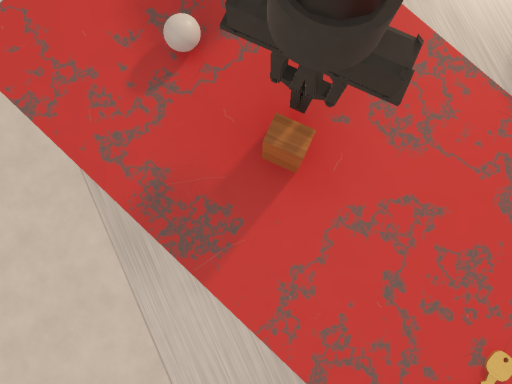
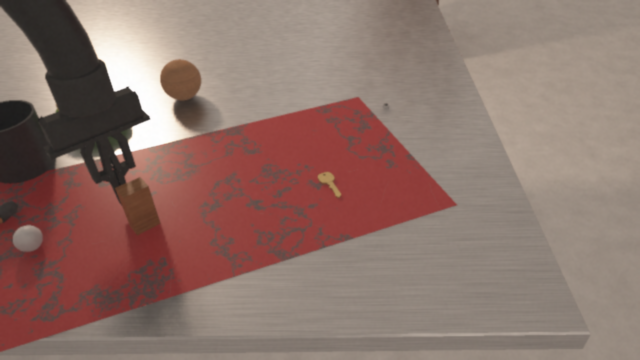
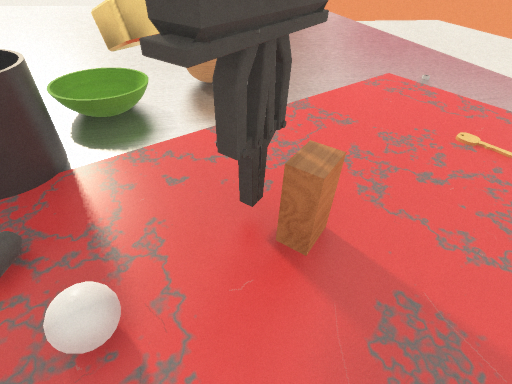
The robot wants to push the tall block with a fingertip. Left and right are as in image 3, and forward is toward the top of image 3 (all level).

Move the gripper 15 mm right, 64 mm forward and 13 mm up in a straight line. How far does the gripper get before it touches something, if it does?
All the way
